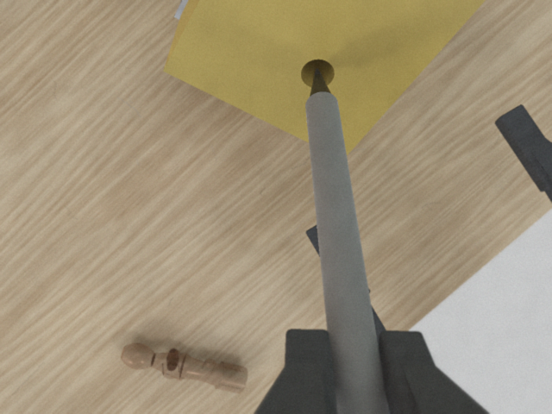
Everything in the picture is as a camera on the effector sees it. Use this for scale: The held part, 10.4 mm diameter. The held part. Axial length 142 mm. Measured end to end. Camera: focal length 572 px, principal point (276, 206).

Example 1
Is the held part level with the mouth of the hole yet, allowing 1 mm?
Yes
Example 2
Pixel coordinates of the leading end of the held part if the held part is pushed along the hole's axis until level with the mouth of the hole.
(317, 69)
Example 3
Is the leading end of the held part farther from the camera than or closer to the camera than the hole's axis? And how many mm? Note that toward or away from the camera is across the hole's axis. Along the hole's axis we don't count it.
Closer, 1.9 mm
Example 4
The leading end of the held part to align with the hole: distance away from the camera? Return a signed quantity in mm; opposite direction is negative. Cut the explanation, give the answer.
1.9
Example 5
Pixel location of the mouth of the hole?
(317, 74)
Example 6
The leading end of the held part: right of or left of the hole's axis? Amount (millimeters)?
Left, 0.1 mm
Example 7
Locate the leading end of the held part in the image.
(317, 69)
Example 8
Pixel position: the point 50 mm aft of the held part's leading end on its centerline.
(329, 167)
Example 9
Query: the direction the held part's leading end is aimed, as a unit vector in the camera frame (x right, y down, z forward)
[-0.02, -0.72, 0.69]
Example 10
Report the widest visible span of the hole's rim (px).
34 px
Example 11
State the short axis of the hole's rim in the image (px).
29 px
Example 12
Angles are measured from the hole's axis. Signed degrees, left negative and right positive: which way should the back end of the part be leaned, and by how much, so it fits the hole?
-3°
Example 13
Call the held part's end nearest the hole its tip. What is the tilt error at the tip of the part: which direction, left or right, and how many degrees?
Left, 3°
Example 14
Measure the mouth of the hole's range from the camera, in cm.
20.4 cm
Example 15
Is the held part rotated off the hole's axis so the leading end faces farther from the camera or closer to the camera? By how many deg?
Closer, 1°
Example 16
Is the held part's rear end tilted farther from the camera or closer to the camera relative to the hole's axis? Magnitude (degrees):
Farther, 1°
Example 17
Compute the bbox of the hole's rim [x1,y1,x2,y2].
[300, 59, 334, 88]
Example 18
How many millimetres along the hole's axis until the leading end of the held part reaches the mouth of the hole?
0.2 mm
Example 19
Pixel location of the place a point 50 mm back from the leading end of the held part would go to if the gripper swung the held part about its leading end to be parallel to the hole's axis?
(320, 165)
